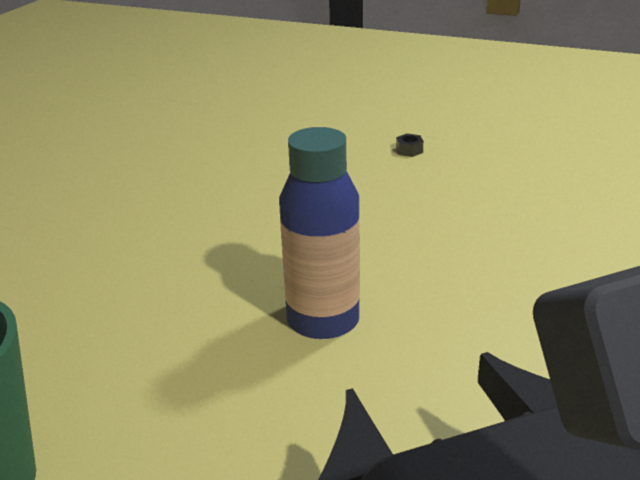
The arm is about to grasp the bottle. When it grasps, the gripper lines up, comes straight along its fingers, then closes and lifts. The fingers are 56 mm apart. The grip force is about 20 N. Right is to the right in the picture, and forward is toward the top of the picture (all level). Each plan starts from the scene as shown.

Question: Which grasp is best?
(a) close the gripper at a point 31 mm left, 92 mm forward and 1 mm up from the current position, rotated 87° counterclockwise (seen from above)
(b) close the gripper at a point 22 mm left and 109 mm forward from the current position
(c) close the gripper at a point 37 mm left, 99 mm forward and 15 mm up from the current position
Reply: (c)

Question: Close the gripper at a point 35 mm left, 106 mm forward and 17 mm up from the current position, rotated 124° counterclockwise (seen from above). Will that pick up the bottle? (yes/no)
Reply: yes

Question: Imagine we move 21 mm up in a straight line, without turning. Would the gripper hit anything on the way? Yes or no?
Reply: No

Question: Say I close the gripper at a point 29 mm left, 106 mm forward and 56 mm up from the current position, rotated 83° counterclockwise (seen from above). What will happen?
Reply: It slips out as the fingers close.

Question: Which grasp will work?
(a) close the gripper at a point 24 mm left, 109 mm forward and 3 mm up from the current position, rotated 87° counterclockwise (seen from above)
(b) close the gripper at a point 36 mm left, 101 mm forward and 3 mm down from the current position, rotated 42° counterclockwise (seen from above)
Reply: (b)
